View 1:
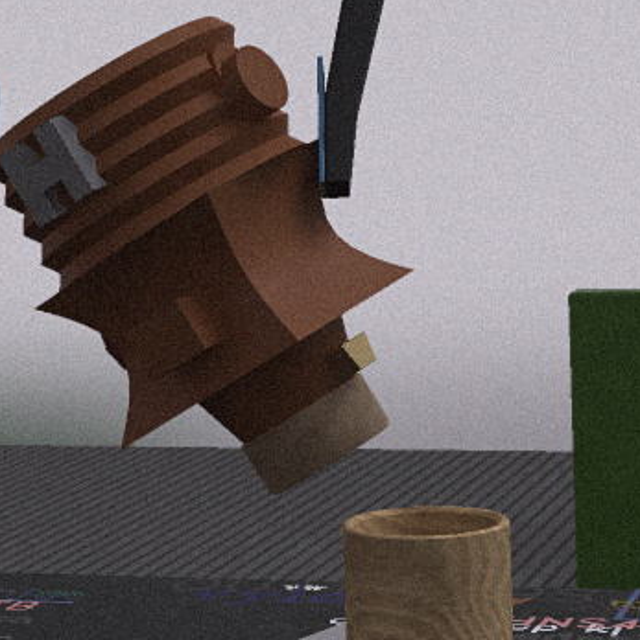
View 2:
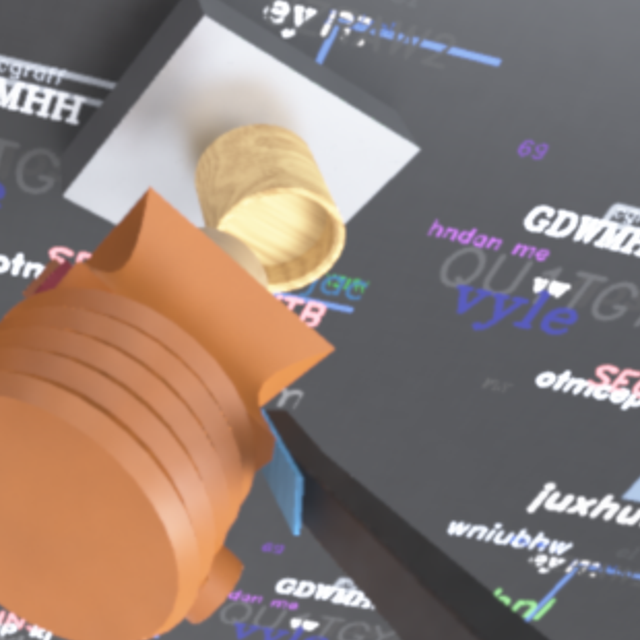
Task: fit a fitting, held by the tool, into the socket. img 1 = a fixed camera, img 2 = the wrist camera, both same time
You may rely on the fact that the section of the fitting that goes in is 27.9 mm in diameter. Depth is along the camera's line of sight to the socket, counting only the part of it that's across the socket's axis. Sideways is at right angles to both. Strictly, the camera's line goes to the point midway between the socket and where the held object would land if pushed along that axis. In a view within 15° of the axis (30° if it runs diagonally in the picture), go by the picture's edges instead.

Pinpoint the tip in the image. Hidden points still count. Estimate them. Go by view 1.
(331, 460)

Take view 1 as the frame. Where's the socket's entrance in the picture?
(425, 521)

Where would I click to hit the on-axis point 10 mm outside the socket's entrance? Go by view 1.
(424, 471)

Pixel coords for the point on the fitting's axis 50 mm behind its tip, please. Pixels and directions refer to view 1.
(200, 246)

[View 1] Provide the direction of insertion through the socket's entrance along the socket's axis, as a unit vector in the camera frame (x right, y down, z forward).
[0.04, 1.00, 0.06]

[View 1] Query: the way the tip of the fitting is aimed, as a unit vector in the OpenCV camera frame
[0.52, 0.85, -0.04]

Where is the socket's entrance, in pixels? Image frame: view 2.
(278, 242)

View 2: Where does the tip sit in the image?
(213, 276)

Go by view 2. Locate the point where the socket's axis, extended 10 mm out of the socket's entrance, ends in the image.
(286, 267)

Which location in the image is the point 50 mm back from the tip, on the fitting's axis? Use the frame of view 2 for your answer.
(126, 396)

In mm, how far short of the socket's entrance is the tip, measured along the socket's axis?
12.9 mm

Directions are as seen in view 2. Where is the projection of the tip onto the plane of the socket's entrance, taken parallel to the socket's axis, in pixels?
(205, 243)

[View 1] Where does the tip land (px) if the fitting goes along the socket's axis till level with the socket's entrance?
(334, 524)

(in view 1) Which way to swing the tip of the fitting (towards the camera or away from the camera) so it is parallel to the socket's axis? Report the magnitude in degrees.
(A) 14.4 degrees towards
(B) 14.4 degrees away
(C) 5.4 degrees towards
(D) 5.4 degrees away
D

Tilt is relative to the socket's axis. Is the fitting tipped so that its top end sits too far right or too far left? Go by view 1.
left
